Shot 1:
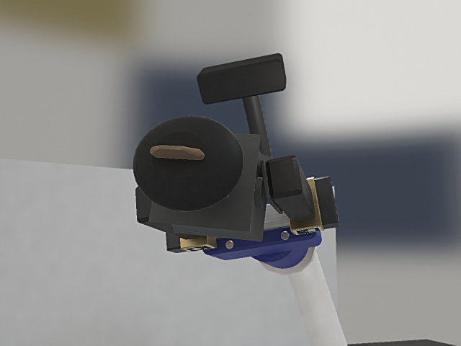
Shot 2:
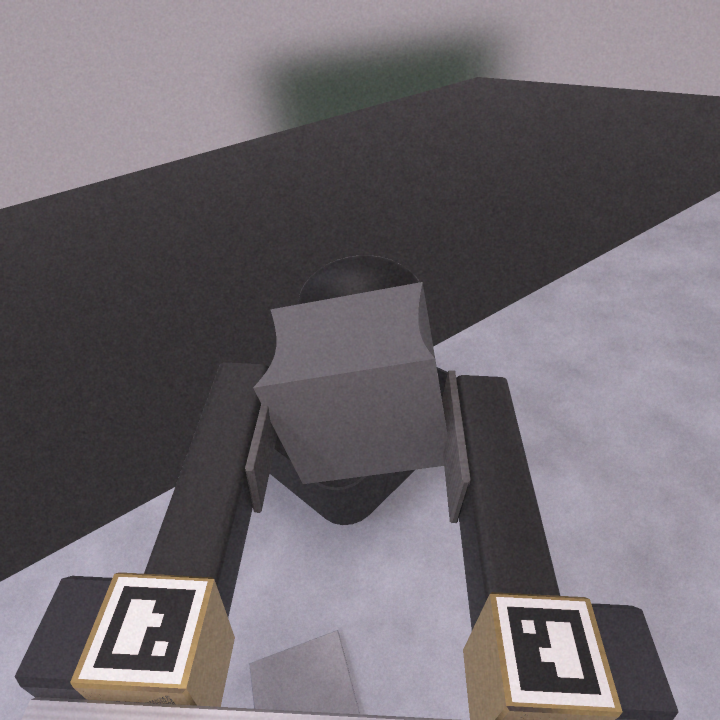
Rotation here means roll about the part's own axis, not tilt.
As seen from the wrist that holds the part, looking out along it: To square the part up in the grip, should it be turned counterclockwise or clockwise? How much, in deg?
14° clockwise
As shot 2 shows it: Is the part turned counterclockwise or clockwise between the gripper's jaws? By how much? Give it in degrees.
14° counterclockwise
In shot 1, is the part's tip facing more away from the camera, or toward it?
toward
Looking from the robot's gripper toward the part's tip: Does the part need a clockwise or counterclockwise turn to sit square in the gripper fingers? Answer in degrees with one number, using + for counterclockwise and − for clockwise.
-14
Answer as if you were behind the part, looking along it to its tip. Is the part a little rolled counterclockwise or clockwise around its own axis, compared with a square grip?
counterclockwise
